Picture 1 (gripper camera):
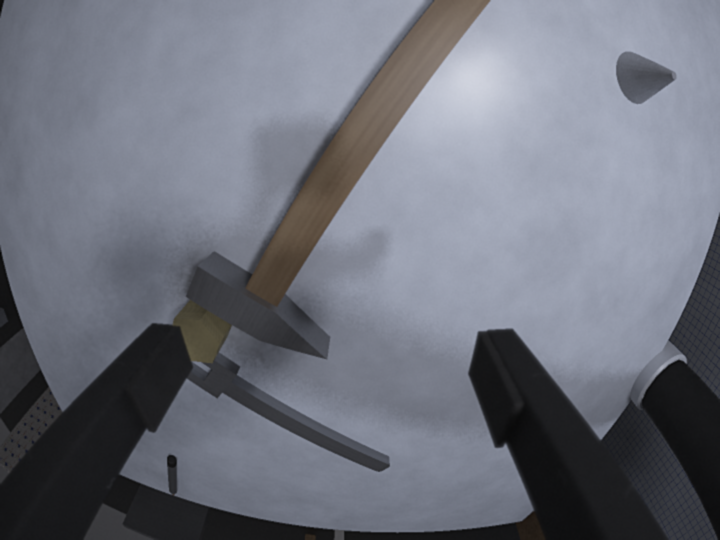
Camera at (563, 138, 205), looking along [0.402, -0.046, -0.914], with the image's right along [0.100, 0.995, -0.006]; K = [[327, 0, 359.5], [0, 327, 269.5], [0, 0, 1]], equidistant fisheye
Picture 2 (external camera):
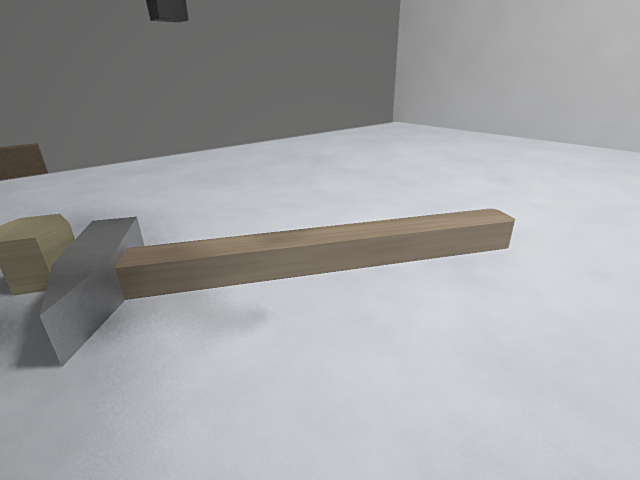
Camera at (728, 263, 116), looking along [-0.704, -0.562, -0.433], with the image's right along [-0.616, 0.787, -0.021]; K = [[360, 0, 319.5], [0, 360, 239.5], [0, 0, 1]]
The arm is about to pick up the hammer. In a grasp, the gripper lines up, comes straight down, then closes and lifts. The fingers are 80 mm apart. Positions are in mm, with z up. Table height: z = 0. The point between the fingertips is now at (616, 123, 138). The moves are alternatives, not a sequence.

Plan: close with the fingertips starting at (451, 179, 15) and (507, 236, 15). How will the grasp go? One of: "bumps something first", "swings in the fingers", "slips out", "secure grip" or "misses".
swings in the fingers

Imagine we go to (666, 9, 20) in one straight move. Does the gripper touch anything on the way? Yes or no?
Yes

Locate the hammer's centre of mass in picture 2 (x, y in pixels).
(134, 265)

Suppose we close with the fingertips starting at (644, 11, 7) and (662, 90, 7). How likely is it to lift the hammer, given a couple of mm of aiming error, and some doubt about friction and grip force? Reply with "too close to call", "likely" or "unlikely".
too close to call

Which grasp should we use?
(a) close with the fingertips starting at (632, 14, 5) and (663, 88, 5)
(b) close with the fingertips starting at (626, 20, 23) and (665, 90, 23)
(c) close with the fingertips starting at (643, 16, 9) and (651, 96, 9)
(a)

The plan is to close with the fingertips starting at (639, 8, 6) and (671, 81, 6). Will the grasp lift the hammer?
No.

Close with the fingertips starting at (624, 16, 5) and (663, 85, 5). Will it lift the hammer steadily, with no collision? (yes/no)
yes
